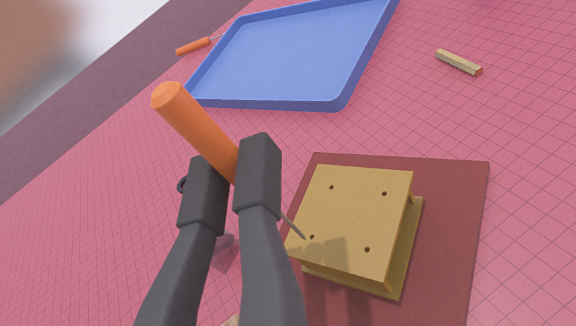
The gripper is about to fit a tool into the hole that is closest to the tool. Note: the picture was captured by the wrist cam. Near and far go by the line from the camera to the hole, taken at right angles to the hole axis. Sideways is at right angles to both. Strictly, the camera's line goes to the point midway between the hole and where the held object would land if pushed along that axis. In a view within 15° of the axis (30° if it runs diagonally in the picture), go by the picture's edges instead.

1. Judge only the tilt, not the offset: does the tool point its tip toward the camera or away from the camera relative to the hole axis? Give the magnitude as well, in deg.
Toward, 1°

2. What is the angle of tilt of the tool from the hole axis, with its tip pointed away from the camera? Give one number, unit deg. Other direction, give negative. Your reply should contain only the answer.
-1

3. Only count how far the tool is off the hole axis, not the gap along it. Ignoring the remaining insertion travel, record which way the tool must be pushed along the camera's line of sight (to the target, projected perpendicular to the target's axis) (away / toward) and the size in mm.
Away, 5.3 mm

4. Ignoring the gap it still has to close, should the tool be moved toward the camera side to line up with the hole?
No

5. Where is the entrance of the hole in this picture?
[311, 236]

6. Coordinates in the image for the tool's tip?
[306, 239]

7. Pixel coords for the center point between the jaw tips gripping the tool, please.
[235, 155]

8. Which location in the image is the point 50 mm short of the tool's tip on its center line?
[247, 179]

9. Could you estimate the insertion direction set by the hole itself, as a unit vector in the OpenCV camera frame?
[0.46, 0.57, 0.68]

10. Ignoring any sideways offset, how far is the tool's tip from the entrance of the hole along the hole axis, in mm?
9.0 mm
